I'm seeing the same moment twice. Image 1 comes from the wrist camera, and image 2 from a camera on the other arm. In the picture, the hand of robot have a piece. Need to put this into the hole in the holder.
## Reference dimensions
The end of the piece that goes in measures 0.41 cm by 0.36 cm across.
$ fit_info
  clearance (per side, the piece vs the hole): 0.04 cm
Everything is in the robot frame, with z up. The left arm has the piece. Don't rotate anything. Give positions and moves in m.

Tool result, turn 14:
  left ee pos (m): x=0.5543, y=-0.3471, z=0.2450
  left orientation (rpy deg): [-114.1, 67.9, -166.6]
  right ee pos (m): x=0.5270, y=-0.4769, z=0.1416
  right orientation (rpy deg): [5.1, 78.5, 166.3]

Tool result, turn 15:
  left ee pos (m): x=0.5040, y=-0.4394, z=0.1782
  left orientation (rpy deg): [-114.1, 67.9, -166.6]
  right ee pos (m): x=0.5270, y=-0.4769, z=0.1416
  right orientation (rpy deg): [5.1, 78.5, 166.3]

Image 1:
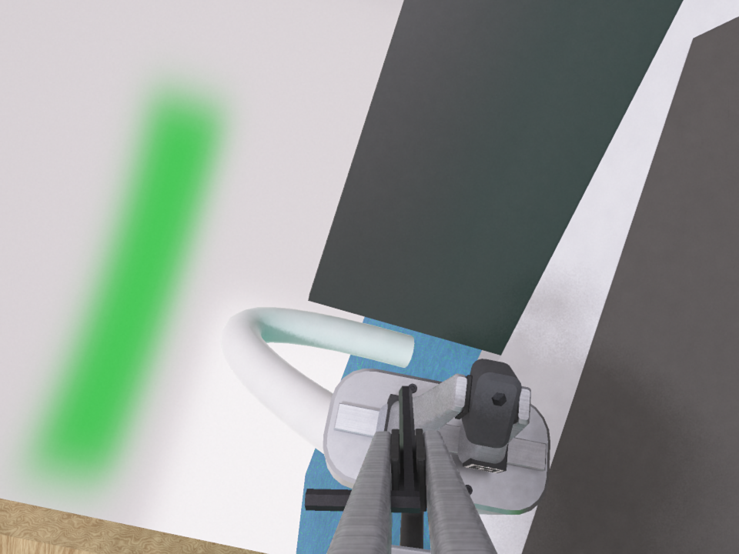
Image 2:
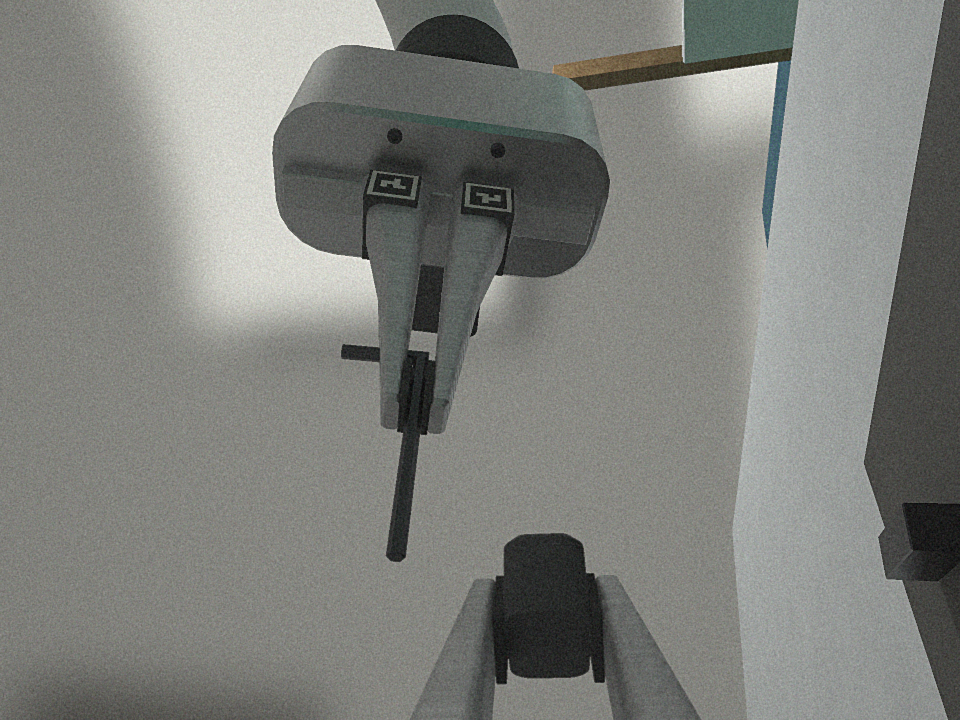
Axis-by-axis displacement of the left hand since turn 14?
x=-0.0503, y=-0.0923, z=-0.0668

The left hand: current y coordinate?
-0.4394 m
